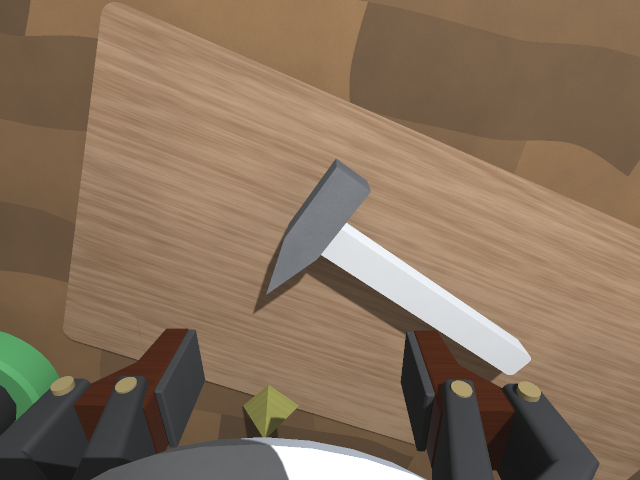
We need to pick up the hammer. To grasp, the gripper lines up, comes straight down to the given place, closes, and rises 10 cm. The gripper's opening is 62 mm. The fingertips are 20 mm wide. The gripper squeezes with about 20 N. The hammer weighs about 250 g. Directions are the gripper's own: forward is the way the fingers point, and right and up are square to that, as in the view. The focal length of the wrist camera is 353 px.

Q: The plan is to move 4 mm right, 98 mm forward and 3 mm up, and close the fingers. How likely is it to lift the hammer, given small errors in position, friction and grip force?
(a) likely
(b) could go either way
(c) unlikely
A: a
